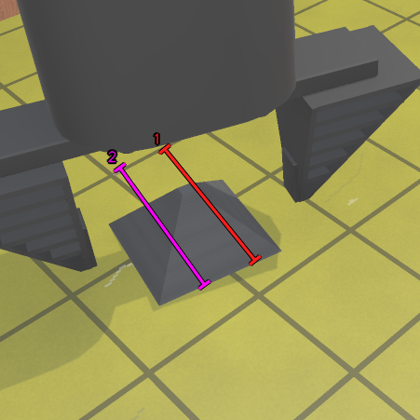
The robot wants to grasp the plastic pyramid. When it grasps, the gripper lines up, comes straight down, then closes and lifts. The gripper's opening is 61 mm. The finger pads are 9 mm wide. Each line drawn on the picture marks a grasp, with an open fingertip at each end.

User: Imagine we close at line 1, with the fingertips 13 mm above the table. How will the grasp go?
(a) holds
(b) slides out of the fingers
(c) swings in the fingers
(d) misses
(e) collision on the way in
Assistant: b
